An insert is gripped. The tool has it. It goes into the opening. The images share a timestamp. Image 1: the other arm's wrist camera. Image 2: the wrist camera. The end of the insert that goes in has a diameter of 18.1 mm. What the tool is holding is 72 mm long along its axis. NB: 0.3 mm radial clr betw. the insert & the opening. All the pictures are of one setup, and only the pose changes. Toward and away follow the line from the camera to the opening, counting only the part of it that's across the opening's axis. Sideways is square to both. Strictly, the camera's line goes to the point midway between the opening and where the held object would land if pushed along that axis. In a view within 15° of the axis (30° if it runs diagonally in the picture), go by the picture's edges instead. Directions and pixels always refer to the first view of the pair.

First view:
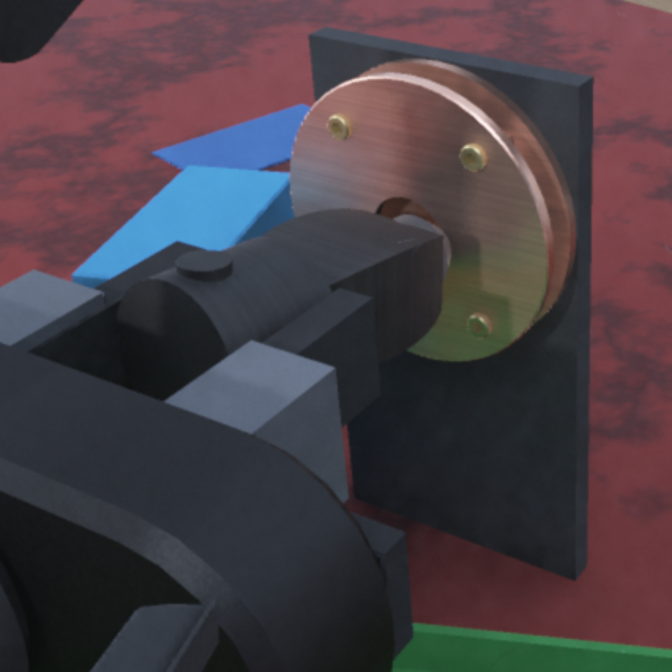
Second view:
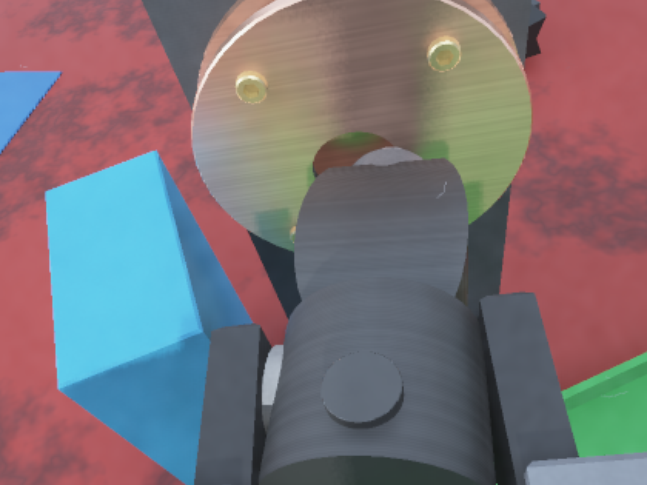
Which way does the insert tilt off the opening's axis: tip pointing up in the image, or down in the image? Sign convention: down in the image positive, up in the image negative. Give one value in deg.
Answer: 8.6
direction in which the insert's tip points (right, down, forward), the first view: [0.55, -0.29, 0.78]
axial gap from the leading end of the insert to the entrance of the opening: 1 mm

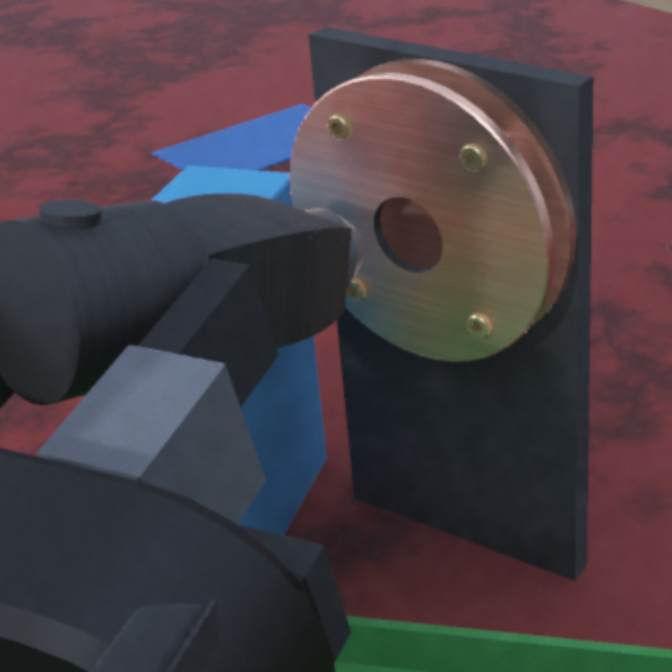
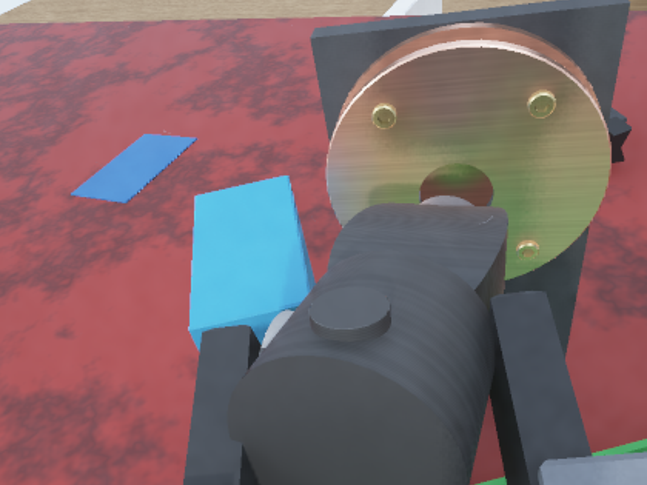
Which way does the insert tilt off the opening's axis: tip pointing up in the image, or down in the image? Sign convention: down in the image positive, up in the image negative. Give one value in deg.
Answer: 16.5
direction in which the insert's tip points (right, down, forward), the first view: [0.60, -0.16, 0.78]
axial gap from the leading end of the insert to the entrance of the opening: 21 mm

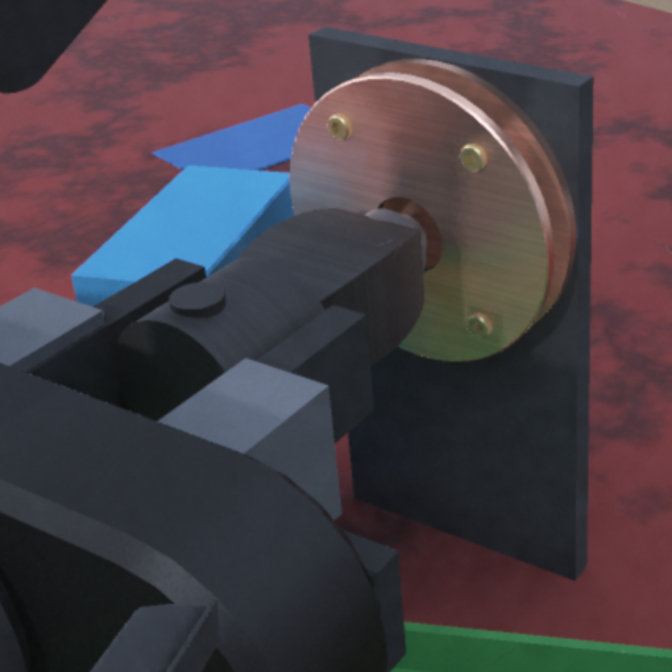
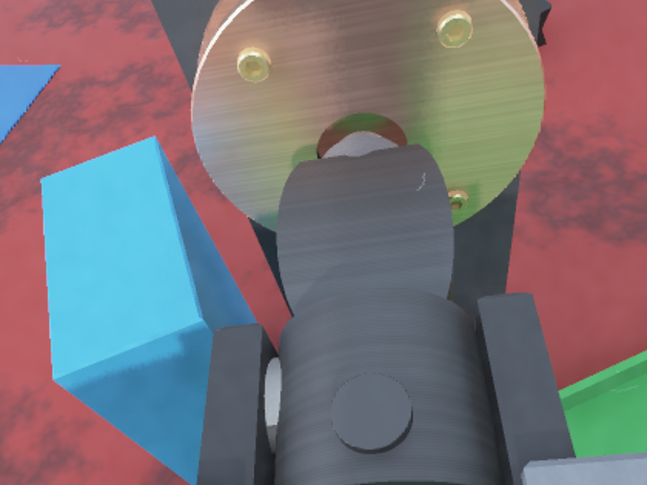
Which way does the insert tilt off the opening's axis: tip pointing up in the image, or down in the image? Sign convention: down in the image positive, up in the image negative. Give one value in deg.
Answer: 0.0
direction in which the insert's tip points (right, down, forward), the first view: [0.47, -0.42, 0.77]
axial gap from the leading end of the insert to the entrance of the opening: 0 mm

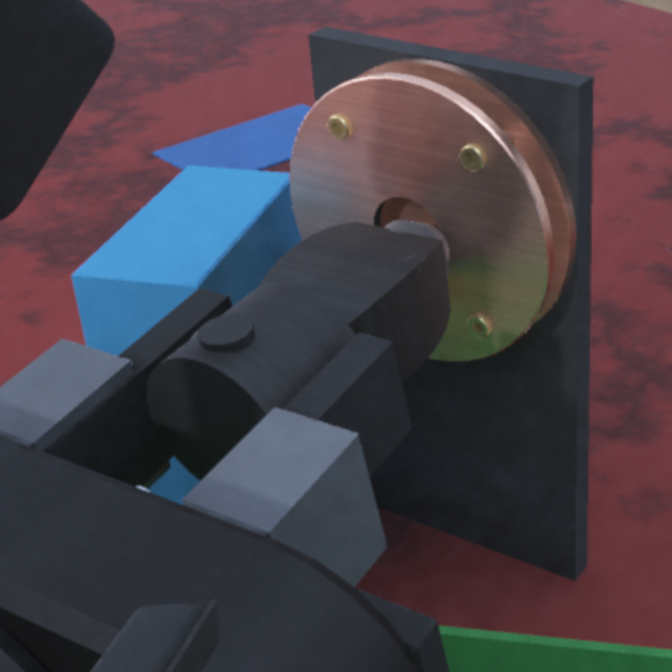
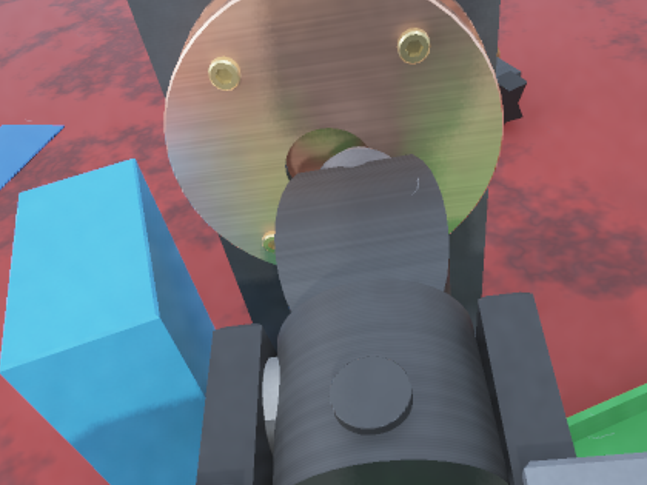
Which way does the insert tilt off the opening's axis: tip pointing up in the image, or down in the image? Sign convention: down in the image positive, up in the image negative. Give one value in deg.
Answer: -3.6
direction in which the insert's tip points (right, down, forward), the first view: [0.45, -0.48, 0.75]
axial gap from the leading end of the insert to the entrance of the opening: 0 mm
